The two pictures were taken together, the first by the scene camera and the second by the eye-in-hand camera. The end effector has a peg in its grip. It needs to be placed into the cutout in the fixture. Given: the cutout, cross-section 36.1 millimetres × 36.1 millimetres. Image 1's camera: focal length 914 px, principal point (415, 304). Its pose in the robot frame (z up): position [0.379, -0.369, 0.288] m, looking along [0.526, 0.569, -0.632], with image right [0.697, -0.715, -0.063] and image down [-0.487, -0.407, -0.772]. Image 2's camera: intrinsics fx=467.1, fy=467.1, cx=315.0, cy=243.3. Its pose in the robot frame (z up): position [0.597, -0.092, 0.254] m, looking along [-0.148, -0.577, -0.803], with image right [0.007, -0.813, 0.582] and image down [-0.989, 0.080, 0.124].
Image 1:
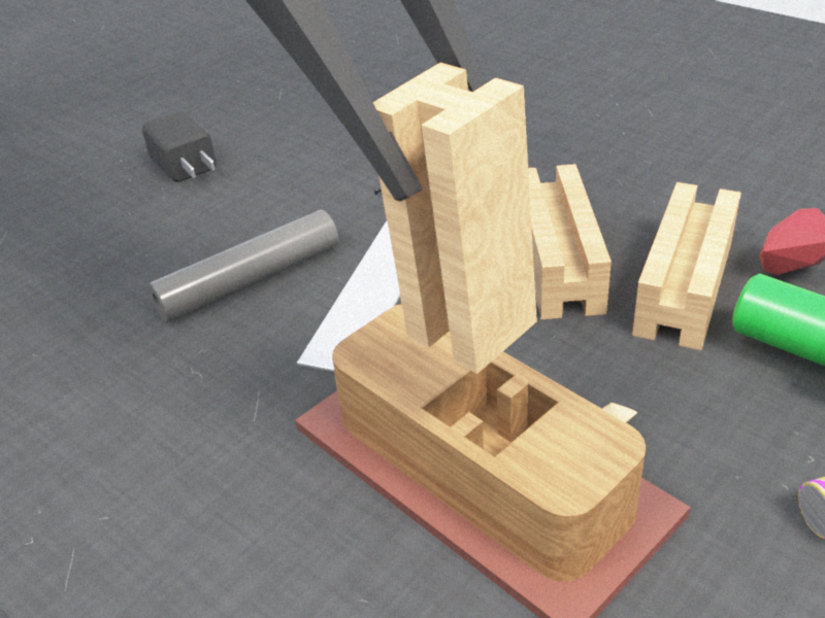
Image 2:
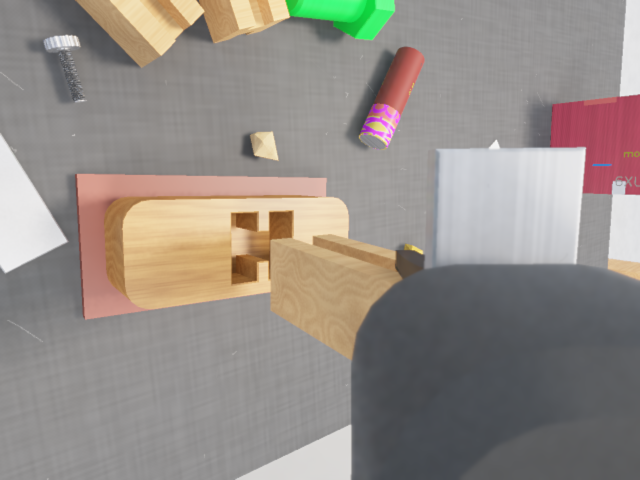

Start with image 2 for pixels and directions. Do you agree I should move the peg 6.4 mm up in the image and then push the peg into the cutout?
Not yet. Swing the peg's tail end 3.2° up in the image, pivoting on its leading end. Then make that move, and guide it straight in.
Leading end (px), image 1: (471, 329)
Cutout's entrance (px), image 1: (490, 403)
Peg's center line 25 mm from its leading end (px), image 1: (465, 271)
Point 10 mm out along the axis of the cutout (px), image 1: (489, 384)
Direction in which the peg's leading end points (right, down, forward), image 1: [0.13, 0.77, 0.63]
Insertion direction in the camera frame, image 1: [0.06, 0.77, 0.63]
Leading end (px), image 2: (301, 271)
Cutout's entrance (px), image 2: (263, 246)
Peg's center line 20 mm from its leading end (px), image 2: (326, 281)
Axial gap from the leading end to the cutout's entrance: 39.4 mm
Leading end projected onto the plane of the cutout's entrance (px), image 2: (259, 258)
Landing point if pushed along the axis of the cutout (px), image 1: (474, 409)
